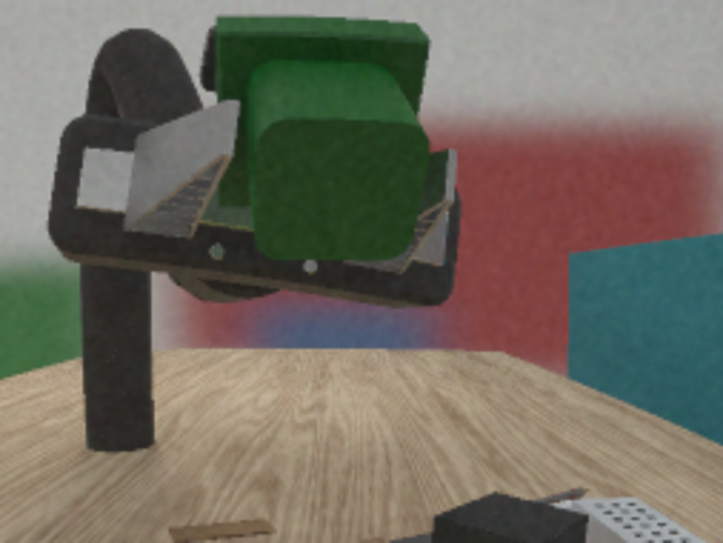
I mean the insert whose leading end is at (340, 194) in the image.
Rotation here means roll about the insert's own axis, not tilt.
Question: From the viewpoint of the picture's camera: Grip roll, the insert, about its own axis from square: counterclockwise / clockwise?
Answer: Counterclockwise
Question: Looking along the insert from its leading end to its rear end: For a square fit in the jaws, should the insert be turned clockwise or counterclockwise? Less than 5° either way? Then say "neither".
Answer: Clockwise
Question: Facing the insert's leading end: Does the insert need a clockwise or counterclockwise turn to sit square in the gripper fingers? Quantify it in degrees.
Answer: Clockwise, 12°
